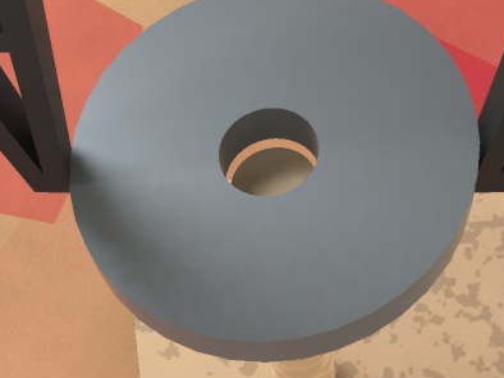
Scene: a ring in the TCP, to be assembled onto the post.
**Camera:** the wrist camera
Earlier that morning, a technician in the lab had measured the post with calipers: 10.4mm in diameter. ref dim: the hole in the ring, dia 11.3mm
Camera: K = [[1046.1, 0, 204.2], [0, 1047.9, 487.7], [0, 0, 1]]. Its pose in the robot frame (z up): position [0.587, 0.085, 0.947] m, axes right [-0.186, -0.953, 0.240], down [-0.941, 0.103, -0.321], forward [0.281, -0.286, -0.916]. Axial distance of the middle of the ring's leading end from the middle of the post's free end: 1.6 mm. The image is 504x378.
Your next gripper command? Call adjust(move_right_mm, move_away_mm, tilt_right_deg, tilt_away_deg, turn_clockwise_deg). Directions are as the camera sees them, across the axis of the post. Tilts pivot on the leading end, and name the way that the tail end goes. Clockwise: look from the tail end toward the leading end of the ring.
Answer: adjust(0.0, 0.3, 0, 1, 0)

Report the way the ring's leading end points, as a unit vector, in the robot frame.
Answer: [-0.02, -0.38, -0.92]

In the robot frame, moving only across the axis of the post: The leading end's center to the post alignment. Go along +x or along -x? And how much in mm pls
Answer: 0 mm

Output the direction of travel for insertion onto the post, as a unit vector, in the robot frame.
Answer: [-0.03, -0.39, -0.92]

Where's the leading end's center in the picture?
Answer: (272, 180)

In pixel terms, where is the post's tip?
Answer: (274, 185)

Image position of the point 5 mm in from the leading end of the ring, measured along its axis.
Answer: (269, 156)

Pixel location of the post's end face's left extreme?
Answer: (230, 193)

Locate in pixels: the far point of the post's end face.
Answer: (268, 148)

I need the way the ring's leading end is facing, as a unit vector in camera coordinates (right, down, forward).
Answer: [0.15, 0.27, 0.95]

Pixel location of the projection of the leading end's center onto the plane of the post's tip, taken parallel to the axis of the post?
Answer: (274, 188)

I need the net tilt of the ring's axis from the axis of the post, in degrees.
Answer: 0.5
